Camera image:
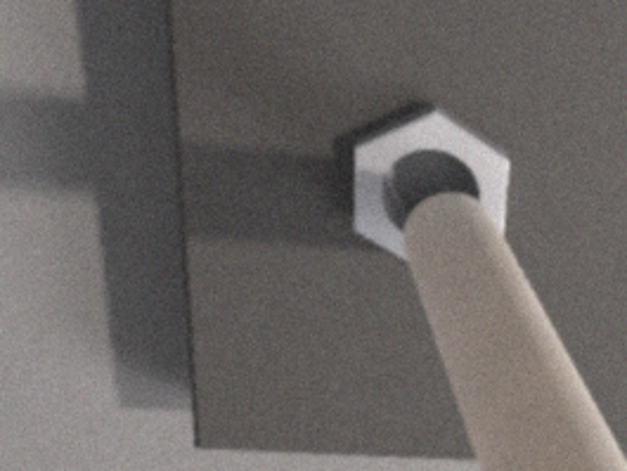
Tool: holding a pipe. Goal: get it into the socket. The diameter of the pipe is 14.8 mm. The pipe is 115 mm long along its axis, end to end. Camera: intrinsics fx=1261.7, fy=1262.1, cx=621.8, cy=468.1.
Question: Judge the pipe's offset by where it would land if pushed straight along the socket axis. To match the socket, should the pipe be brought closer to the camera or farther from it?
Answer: Closer
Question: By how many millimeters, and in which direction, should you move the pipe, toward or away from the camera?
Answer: 3.9 mm toward the camera
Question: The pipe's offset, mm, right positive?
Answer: 3.0 mm
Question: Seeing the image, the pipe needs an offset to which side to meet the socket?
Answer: The left
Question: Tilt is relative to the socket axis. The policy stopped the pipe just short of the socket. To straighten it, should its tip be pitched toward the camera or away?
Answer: Its tip should be pitched toward the camera.
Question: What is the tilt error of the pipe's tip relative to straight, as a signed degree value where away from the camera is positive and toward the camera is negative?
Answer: +4°
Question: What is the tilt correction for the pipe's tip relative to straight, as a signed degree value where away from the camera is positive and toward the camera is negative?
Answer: -4°
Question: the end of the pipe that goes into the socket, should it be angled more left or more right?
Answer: right
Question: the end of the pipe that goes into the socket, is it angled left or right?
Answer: left
